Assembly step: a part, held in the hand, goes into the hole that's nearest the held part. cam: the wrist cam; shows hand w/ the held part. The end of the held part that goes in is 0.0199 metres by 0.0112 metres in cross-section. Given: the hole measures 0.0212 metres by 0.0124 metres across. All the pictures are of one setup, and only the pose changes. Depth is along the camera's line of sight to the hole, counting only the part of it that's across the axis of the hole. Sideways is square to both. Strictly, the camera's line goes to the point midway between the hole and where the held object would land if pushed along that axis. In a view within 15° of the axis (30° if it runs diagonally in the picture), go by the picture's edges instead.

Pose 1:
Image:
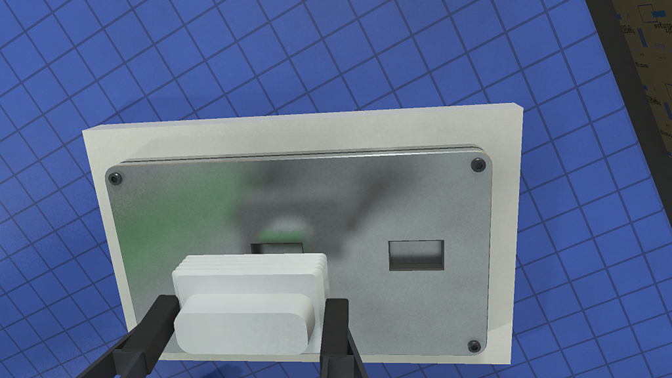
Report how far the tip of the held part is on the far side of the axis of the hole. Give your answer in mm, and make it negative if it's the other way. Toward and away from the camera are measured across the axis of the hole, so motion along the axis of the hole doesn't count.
0.3

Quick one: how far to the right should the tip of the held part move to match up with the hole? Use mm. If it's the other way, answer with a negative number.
0.2

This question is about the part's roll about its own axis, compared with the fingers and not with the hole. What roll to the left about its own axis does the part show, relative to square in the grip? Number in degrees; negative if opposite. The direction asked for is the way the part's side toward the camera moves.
3.7

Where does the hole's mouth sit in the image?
(278, 257)

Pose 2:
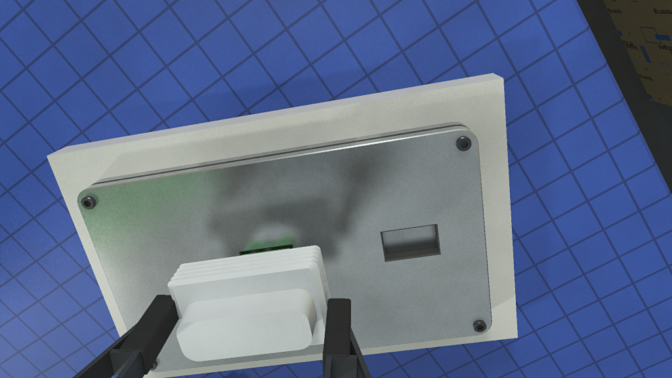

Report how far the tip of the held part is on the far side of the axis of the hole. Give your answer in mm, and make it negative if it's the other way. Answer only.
-0.2

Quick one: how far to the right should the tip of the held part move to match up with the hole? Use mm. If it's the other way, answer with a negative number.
0.1

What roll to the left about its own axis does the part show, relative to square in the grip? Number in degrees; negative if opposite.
9.8

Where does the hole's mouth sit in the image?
(269, 262)

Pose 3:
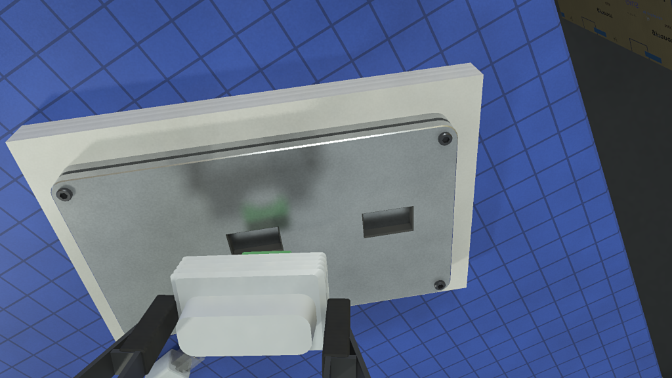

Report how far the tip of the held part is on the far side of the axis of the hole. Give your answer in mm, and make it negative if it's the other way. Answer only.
0.4

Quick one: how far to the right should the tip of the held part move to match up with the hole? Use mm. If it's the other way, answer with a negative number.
-5.7

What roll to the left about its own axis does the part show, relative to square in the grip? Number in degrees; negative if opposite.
3.0

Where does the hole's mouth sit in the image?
(255, 242)

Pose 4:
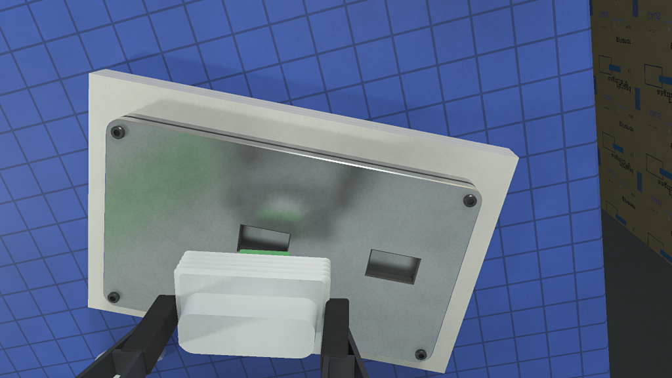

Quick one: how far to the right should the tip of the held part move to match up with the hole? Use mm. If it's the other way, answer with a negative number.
-3.5

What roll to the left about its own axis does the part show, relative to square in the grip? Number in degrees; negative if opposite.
-4.2

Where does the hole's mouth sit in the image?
(263, 242)

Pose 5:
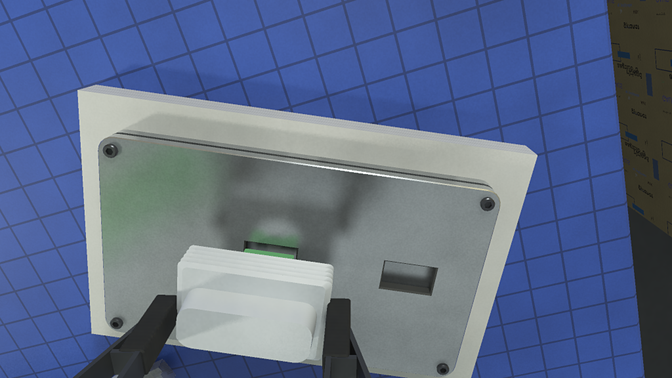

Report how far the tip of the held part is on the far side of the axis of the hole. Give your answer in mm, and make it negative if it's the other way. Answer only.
0.3

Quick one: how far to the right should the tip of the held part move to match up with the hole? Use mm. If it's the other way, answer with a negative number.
-0.2

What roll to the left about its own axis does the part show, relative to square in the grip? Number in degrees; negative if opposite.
-8.0

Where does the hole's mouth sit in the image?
(269, 258)

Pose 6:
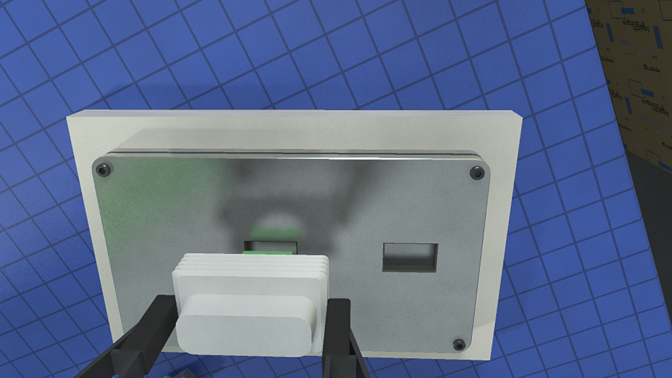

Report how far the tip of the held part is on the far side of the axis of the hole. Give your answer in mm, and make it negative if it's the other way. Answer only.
0.0

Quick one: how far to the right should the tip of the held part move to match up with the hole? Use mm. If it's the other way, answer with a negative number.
0.0

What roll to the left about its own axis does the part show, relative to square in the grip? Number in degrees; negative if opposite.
0.0

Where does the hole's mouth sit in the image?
(271, 255)

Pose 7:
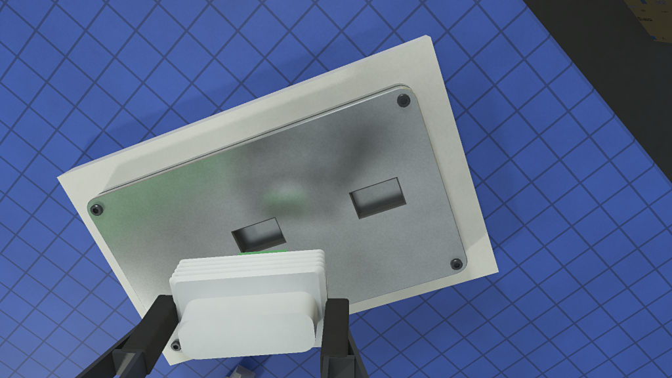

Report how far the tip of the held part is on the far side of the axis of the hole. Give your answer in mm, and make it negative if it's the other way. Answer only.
-4.6

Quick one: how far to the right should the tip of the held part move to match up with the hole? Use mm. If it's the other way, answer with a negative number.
-6.6

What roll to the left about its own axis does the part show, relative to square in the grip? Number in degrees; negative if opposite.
4.1

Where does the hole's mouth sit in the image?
(258, 237)

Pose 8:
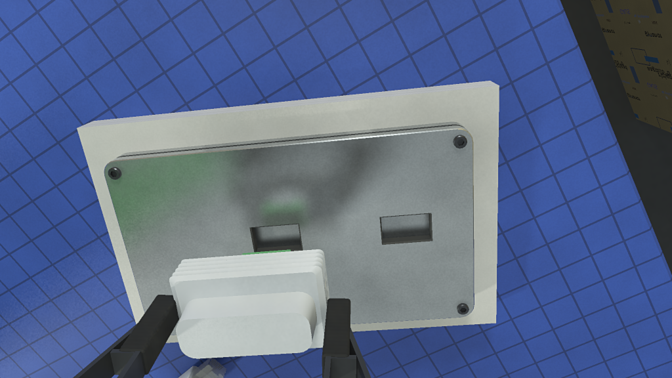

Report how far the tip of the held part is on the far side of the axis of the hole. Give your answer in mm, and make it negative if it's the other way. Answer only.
0.4

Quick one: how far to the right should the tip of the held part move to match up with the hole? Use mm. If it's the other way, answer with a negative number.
-0.2

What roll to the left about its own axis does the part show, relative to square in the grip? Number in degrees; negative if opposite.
5.8

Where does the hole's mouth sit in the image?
(276, 239)
